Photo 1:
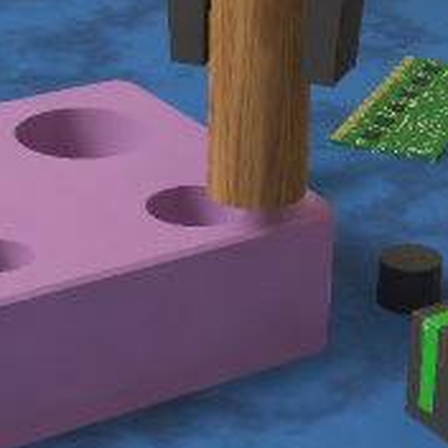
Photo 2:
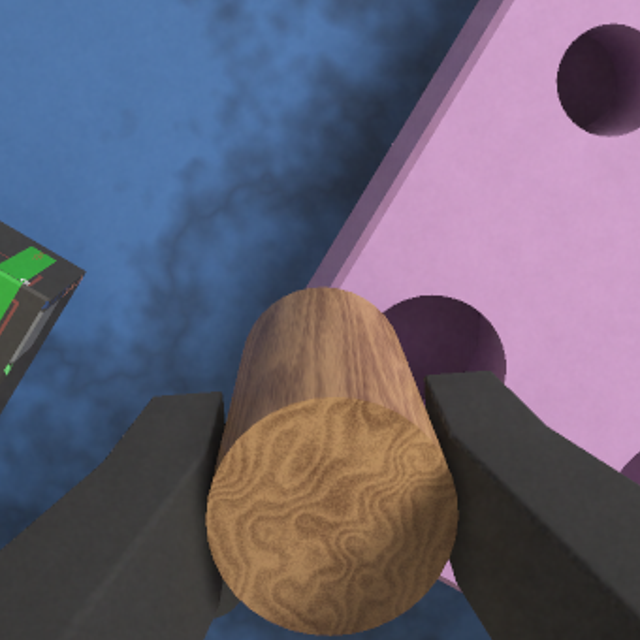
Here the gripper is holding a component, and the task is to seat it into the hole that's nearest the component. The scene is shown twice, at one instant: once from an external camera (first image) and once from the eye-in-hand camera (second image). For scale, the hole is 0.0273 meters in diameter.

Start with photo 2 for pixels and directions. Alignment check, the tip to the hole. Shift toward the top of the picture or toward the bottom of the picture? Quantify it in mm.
Down, 3.9 mm

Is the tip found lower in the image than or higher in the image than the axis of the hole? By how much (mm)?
Higher, 3.9 mm

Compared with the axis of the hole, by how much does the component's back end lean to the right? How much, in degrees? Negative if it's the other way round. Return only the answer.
+0.8
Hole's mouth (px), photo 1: [196, 205]
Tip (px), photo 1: [256, 189]
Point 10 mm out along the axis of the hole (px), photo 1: [197, 172]
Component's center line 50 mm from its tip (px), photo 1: [262, 16]
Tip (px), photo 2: [322, 366]
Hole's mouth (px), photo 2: [430, 370]
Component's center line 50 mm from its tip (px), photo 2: [329, 468]
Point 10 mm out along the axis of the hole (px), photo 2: [436, 385]
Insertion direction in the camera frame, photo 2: [-0.07, -0.18, 0.98]
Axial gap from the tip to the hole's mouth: 10.5 mm
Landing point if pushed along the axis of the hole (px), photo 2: [322, 350]
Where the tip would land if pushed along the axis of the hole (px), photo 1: [255, 224]
